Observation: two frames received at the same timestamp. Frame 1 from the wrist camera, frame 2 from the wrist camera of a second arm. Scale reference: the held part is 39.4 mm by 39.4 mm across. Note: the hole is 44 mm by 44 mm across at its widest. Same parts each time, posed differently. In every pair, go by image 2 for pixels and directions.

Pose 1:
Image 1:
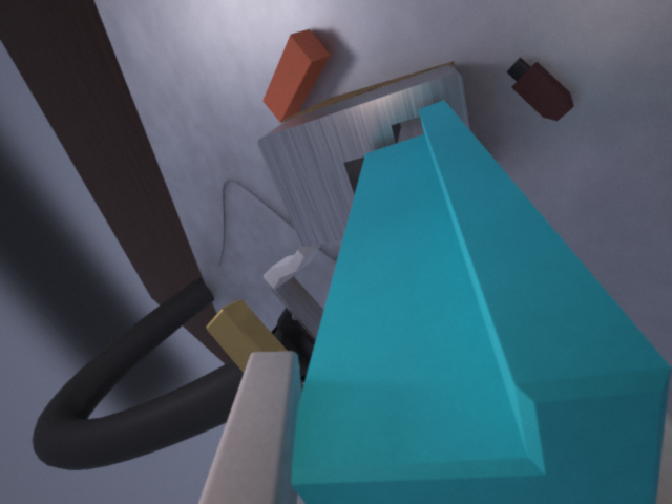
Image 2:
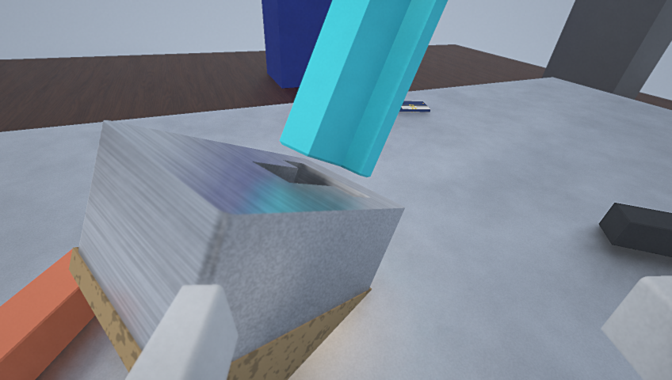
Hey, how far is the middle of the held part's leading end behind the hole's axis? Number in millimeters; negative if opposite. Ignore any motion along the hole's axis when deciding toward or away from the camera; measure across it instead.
14.0
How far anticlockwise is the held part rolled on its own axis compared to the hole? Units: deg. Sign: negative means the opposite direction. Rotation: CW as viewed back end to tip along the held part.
2
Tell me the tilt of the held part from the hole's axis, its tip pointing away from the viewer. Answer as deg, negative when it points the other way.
-3
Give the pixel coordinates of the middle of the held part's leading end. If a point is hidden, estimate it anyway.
(318, 158)
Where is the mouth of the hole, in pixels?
(306, 175)

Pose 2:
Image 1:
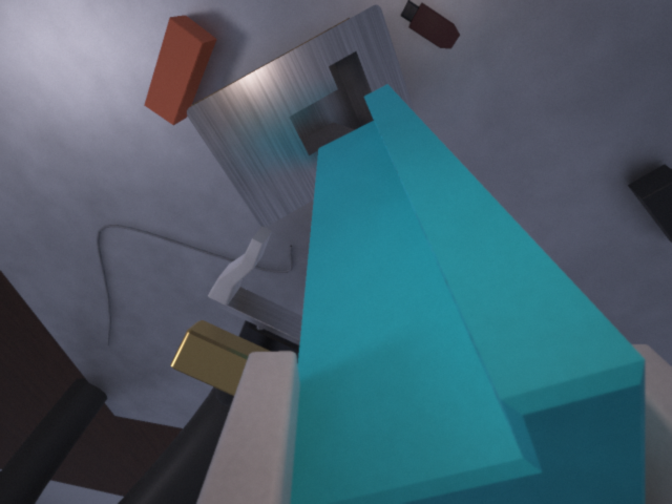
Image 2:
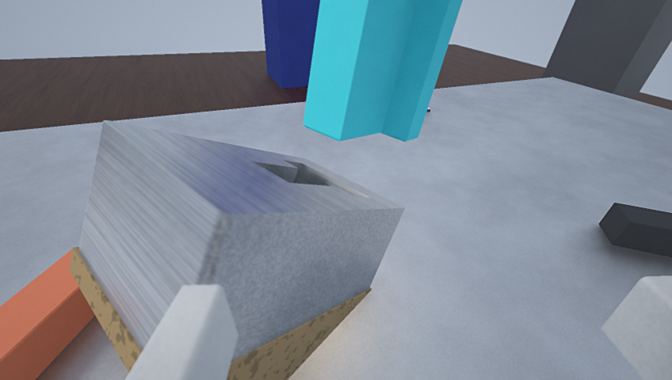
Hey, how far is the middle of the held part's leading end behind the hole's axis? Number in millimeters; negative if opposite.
-6.8
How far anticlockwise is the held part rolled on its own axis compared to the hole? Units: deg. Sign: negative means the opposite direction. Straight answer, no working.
2
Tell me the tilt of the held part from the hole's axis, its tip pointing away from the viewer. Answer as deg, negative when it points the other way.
14
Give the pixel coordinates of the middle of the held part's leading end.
(352, 129)
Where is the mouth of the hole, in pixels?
(306, 175)

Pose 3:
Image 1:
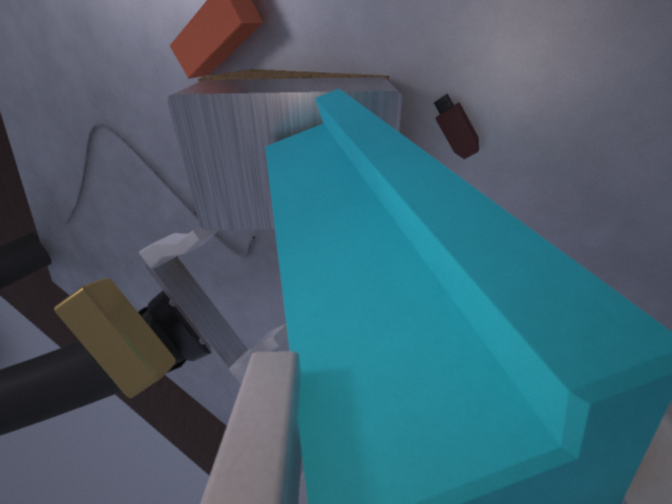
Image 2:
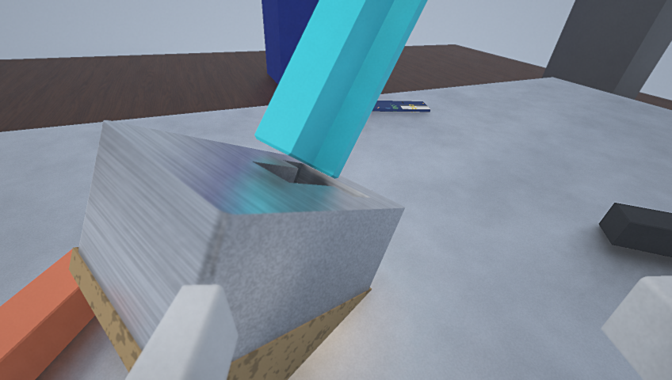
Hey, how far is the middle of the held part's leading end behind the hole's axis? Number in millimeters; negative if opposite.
7.5
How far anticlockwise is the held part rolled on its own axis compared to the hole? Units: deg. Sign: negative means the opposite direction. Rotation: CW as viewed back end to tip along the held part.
17
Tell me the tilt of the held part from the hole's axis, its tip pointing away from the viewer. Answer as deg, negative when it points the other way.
-8
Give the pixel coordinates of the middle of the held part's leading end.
(289, 156)
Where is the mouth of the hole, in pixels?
(306, 175)

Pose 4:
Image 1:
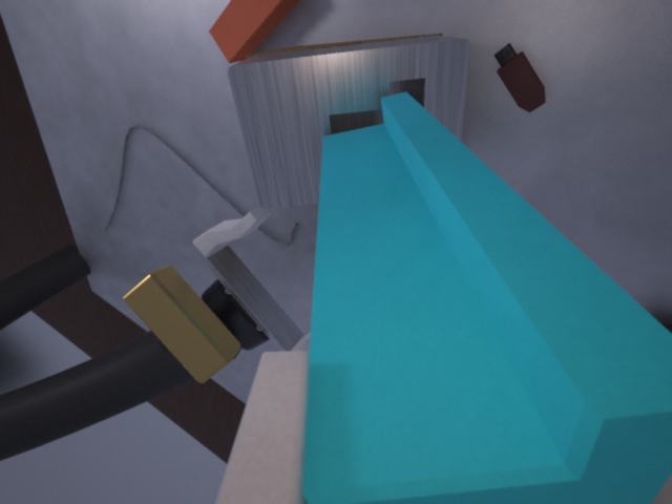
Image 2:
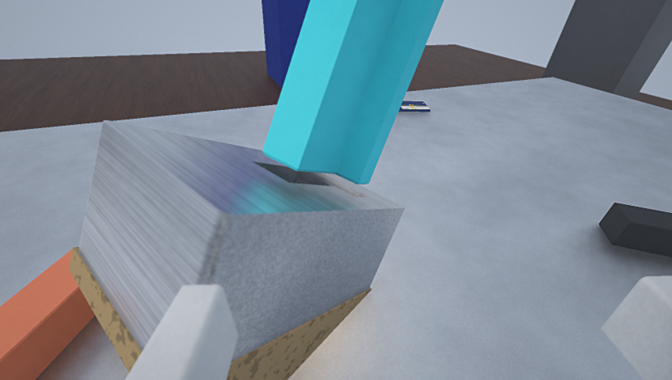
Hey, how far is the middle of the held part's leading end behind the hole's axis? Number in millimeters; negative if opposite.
-6.0
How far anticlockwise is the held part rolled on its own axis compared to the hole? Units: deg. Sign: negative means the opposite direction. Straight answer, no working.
6
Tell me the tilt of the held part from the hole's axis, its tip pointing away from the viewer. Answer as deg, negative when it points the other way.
0
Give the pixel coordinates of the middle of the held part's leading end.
(309, 166)
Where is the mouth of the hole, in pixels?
(306, 175)
